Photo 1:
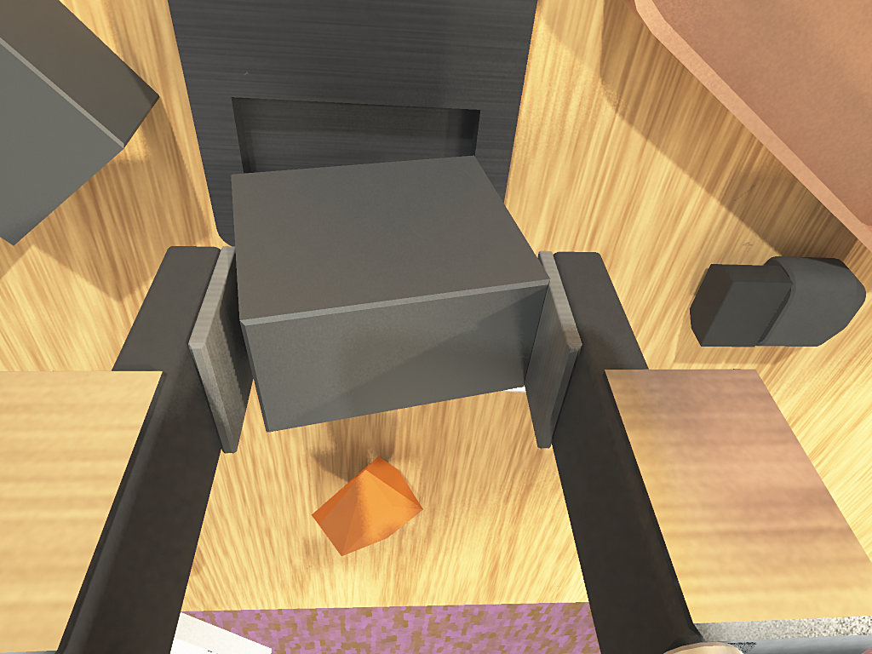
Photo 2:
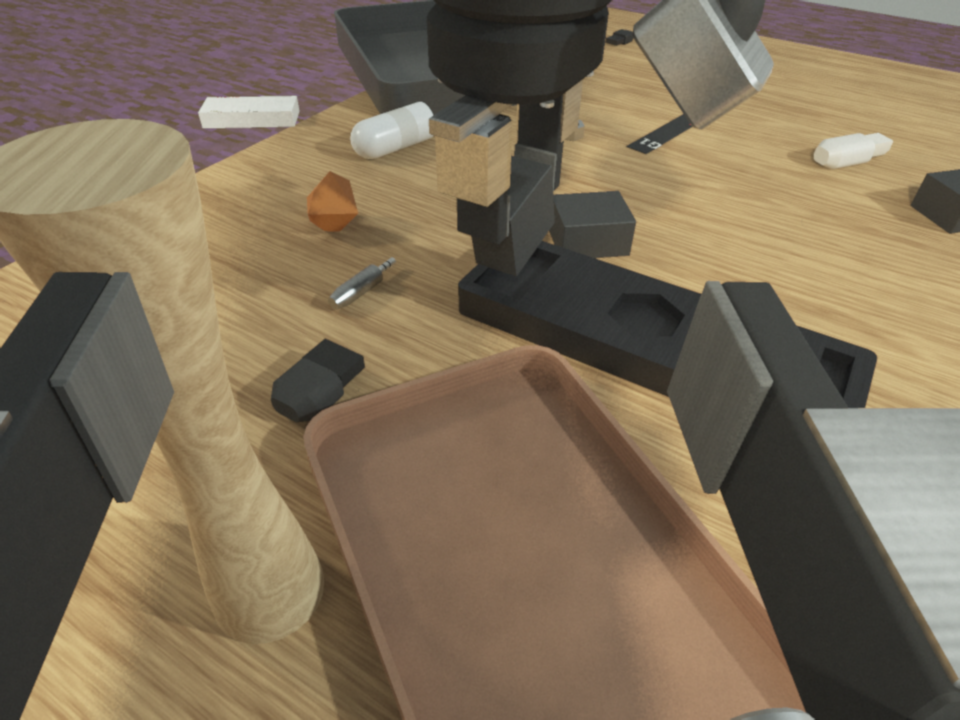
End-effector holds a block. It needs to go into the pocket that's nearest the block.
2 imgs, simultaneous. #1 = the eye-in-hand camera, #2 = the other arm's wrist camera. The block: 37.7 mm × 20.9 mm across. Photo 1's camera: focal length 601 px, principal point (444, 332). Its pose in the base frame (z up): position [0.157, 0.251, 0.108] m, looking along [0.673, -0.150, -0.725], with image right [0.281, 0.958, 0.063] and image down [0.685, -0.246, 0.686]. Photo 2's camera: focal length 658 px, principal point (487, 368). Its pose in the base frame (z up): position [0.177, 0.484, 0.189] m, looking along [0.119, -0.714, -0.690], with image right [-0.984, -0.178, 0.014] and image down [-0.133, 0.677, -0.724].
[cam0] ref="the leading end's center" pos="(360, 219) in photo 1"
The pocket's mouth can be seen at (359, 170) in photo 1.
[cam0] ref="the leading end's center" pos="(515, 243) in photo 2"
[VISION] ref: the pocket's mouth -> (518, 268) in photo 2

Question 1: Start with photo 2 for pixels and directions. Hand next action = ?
Swing the block's rear end 7° to the right and 10° further from the camera, pivoting on its leading end. Shift the block 0.0016 m to the right. Then guide it straight in.
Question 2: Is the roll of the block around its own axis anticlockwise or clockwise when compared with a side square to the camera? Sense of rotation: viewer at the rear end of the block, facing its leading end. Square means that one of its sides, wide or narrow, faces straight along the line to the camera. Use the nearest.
clockwise
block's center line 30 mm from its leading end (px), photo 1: (399, 346)
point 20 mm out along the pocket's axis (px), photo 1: (354, 233)
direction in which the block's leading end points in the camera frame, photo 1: [-0.27, -0.69, 0.67]
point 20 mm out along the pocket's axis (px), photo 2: (520, 232)
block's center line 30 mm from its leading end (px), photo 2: (510, 190)
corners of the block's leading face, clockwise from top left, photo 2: (515, 213), (553, 223), (516, 276), (477, 263)
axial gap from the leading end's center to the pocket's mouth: 0.0138 m
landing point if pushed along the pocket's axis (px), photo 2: (514, 268)
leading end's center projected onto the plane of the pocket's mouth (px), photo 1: (363, 178)
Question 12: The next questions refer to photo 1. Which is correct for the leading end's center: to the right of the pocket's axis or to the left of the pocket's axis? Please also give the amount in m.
right, 0.0007 m
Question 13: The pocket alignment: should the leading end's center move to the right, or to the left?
left
